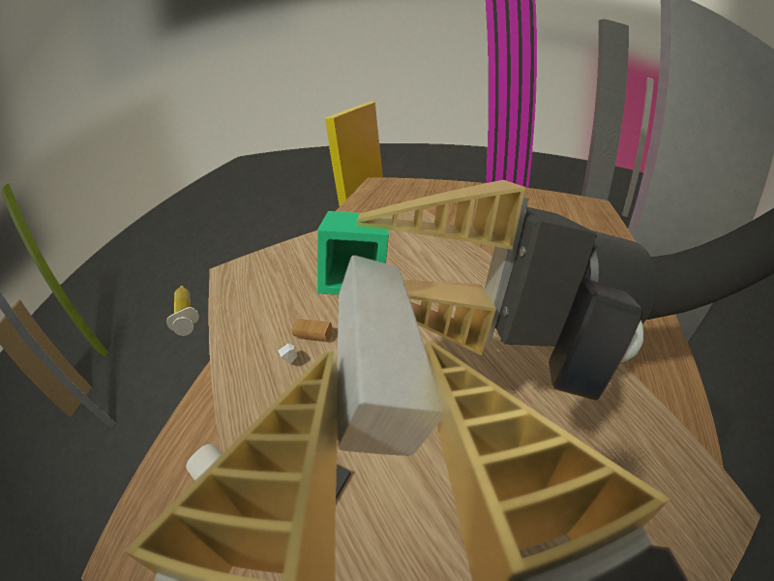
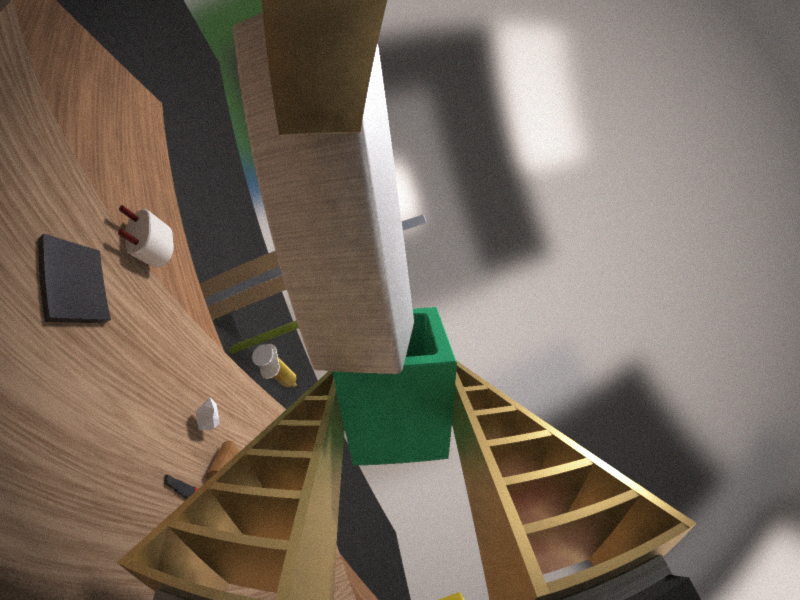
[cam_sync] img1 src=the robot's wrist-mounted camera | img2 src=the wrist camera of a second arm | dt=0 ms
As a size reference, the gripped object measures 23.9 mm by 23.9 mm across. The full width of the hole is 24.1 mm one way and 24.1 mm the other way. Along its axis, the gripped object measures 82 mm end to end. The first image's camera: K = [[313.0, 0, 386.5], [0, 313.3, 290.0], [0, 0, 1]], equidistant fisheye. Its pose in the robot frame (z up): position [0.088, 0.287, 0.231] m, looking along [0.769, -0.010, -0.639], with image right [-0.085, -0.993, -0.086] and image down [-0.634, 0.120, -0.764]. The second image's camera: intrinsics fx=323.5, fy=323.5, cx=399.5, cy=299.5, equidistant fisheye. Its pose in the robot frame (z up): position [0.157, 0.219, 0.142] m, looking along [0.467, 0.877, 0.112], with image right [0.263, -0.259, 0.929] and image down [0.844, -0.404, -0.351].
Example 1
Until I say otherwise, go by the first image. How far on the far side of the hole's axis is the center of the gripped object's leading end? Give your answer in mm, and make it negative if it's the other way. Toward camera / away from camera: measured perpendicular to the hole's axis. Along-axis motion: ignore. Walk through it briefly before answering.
The first image: tip at (368,283), hole at (351,265)
The second image: tip at (366,343), hole at (392,333)
Let g be the gap along the axis, d the offset away from the first image's camera, and s the offset to the right in the first image
s ≈ 8.7 mm
In the first image it looks 7.4 mm out along the axis: 0.37 g + 0.93 d - 0.07 s = 7.4
In the second image it looks -2.1 mm out along the axis: 0.85 g - 0.02 d - 0.52 s = -2.1
Solving: g = 3.0 mm, d = 7.4 mm
So: +7.4

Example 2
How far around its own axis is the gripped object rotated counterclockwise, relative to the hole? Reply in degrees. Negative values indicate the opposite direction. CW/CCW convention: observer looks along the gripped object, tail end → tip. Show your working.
Across its tip, its midline runs from (344,277) to (392,288)
Matched to the hole, that would run from (343,282) to (393,283)
So it's rolled about 14° clockwise
So: -14

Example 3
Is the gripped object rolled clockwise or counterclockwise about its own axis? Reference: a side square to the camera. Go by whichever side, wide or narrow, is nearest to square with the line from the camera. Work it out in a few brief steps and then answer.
Across its tip, its midline runs from (344,277) to (392,288)
Square to the camera, that would run from (344,286) to (393,279)
So it's rolled about 24° clockwise
So: Clockwise

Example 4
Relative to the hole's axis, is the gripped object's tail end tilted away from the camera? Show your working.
Tip at (368,283)
50 mm back along its center line: (378,355)
If it were straight, that would be at (370,345)
The difference has a component of 10.3 px away from the camera
At about 2.34 px/mm, that's 10.3 / 2.34 = 4.4 mm
Its tail end leans asin(4.4 / 50) = 5° that way, so its tip points toward the camera
So: Yes

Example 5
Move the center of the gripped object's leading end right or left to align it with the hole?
Left

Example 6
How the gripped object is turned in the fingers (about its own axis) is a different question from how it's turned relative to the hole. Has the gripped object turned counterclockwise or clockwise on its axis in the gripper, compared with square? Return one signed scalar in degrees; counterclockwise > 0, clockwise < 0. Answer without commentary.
-23

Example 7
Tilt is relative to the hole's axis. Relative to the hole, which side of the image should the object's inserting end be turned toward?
Right
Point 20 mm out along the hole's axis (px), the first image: (349,282)
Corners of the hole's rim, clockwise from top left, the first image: (326,239), (378,242), (374,289), (325,286)
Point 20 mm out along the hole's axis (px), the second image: (388,271)
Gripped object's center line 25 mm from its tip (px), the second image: (347,258)
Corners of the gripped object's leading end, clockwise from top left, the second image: (339,319), (414,319), (401,373), (311,369)
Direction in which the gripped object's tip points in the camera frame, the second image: [0.12, 0.87, 0.48]
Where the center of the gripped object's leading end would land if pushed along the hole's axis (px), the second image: (367,351)
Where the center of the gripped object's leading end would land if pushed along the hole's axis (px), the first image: (368,280)

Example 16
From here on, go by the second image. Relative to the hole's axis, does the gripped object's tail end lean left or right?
Left
